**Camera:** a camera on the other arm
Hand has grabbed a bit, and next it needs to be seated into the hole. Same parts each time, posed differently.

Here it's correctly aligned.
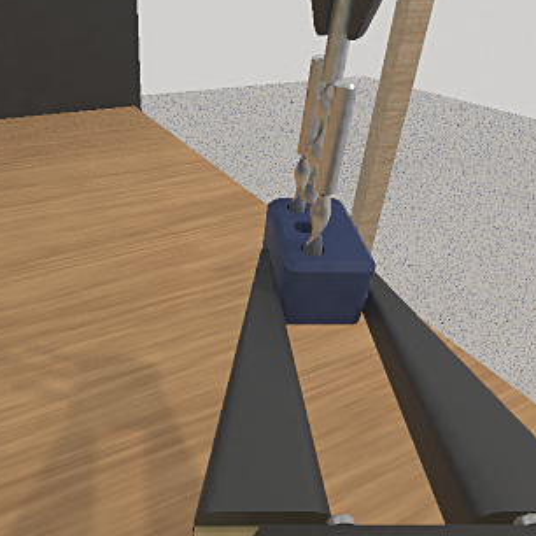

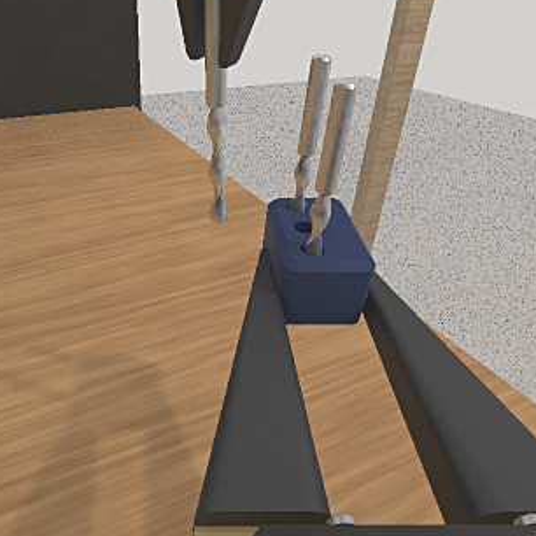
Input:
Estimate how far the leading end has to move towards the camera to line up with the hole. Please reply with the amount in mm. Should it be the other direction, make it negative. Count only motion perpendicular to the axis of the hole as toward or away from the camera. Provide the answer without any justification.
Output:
-7
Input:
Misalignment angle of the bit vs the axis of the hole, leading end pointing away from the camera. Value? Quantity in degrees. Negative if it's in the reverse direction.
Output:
-1.6
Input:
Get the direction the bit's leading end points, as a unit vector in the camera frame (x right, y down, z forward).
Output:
[0.05, 0.84, 0.54]
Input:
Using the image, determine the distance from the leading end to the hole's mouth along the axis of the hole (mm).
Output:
4 mm

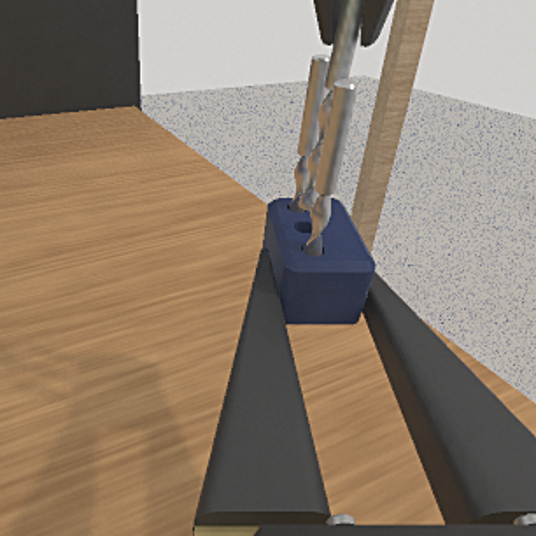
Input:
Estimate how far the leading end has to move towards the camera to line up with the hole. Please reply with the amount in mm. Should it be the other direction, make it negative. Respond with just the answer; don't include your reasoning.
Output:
-1
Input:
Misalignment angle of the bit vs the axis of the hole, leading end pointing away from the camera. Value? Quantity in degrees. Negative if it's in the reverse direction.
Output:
-3.1
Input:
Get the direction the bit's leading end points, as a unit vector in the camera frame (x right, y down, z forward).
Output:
[-0.05, 0.84, 0.54]
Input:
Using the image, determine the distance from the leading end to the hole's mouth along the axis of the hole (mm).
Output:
8 mm

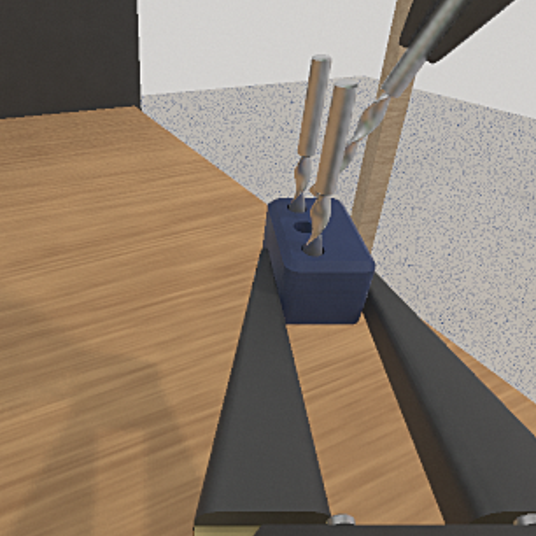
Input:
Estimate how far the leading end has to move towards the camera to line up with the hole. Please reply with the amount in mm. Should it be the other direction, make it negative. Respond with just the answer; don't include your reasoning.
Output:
6
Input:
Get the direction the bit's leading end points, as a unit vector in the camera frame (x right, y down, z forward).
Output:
[-0.36, 0.70, 0.62]
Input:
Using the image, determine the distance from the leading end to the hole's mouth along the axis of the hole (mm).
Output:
10 mm

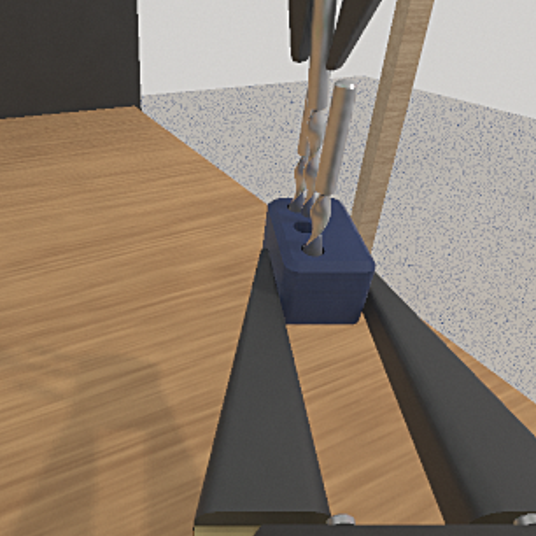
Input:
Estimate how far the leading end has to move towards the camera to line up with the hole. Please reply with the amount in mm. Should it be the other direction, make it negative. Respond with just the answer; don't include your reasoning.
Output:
3
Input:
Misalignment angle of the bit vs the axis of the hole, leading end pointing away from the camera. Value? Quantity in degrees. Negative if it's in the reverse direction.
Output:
3.9
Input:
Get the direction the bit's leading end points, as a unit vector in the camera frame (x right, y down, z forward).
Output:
[0.11, 0.79, 0.60]
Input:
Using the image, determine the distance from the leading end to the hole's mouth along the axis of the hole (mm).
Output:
3 mm

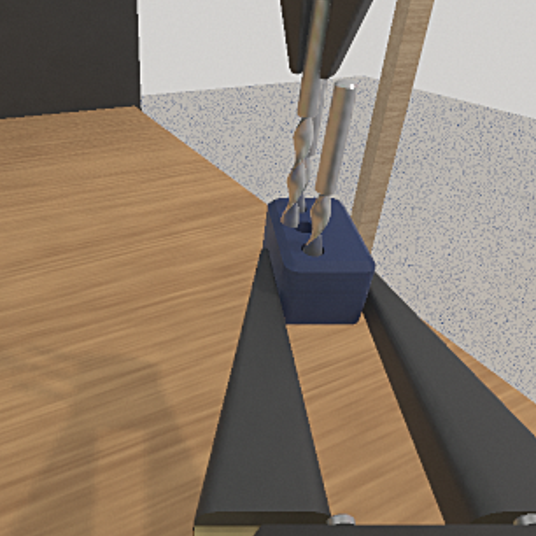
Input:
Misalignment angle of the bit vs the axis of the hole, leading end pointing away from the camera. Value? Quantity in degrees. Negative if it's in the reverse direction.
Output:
0.0
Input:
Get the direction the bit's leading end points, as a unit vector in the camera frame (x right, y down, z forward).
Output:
[0.00, 0.82, 0.57]
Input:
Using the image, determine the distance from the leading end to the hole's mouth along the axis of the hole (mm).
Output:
0 mm

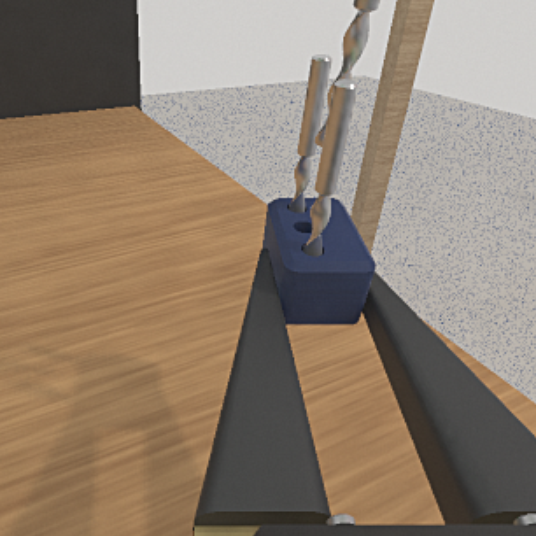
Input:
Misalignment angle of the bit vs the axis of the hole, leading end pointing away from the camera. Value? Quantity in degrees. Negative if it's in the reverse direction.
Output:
6.2
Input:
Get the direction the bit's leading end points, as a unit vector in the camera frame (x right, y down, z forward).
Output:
[-0.05, 0.74, 0.67]
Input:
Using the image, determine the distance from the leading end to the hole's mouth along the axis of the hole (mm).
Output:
30 mm
